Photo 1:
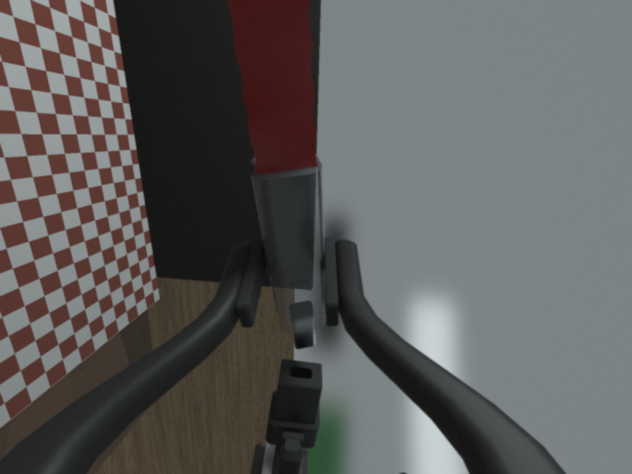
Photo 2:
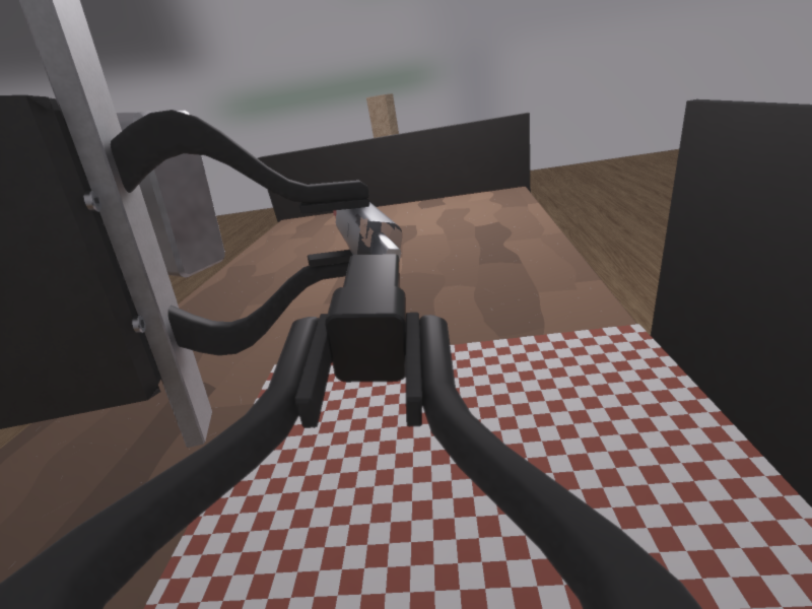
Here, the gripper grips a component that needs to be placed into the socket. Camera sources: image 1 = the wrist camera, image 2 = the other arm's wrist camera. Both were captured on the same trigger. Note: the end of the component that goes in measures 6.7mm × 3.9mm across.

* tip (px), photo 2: (392, 261)
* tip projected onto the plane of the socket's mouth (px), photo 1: (301, 364)

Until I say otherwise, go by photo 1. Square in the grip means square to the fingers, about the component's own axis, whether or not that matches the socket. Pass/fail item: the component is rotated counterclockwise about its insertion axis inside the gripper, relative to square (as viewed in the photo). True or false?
True

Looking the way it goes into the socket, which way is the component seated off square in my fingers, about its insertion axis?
Counterclockwise
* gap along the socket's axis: 9 mm

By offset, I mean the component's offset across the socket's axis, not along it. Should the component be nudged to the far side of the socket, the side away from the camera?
No

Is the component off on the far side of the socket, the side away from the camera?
Yes
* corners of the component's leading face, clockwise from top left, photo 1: (293, 339), (313, 335), (316, 346), (295, 350)
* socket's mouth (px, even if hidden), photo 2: (376, 279)
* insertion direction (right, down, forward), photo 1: [-0.15, 0.93, 0.34]
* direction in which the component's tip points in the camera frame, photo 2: [0.28, 0.39, -0.88]
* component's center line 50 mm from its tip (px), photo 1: (289, 206)
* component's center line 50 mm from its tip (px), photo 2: (356, 219)

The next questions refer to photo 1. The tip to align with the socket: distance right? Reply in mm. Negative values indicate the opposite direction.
0
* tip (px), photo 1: (304, 342)
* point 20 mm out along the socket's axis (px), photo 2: (381, 240)

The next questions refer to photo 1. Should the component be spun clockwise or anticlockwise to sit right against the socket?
clockwise

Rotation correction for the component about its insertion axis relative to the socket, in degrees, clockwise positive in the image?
+12

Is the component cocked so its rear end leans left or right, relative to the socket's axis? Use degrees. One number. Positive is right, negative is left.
-9

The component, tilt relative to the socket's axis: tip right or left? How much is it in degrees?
right, 9°
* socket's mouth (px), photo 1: (301, 372)

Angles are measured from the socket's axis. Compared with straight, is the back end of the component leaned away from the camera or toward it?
Toward the camera

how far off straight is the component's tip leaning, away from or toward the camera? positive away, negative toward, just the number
+18°
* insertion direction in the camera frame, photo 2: [0.00, 0.59, -0.81]
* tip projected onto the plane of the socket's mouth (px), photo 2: (391, 280)
